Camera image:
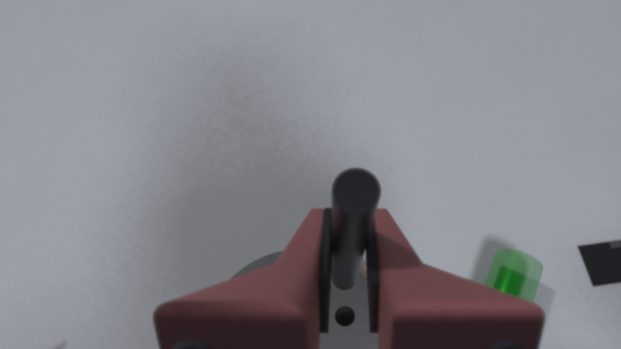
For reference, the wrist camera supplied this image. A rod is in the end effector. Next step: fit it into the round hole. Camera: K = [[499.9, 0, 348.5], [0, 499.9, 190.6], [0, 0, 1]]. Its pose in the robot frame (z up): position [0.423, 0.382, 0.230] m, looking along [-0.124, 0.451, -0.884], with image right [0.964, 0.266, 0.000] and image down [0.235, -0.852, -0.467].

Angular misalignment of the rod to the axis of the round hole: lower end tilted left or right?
Left
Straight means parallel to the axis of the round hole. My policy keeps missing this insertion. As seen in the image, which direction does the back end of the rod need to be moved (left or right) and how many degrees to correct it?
Left, 2 degrees
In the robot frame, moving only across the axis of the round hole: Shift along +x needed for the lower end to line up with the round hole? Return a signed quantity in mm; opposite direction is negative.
-0.1
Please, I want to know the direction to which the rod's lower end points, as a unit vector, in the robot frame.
[-0.07, 0.13, -0.99]
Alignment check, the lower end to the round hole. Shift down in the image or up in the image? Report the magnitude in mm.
0.0 mm
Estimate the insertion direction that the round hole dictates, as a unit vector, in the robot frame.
[0.00, 0.00, -1.00]
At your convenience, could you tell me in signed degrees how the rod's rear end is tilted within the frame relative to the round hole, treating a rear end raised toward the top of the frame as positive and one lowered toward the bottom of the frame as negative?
-8°
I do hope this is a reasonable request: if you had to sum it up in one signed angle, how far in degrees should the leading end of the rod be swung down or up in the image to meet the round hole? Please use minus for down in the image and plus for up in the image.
-8°
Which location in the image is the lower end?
[344, 277]
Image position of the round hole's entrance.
[345, 316]
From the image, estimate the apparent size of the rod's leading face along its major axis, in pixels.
25 px
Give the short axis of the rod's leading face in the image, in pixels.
25 px
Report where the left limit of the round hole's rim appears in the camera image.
[334, 316]
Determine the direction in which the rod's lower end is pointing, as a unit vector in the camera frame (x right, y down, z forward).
[-0.03, 0.33, 0.94]
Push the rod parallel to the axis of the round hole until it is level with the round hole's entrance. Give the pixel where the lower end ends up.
[345, 316]
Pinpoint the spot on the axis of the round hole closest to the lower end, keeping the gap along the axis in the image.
[343, 277]
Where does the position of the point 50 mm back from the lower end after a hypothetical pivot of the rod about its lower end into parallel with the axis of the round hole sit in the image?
[342, 196]
